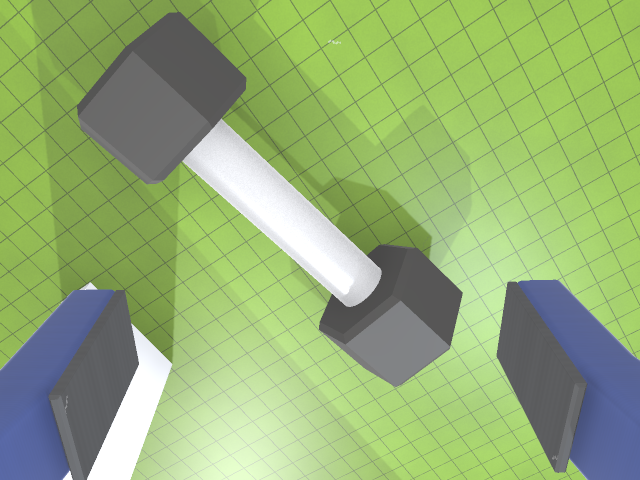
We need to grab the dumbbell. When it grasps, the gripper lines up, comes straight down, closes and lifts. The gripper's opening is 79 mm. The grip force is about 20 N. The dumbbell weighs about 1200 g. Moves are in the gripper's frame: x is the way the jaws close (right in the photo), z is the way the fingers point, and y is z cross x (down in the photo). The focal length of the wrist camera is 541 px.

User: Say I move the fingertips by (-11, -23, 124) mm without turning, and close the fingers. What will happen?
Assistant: A finger hits the dumbbell on the way in.
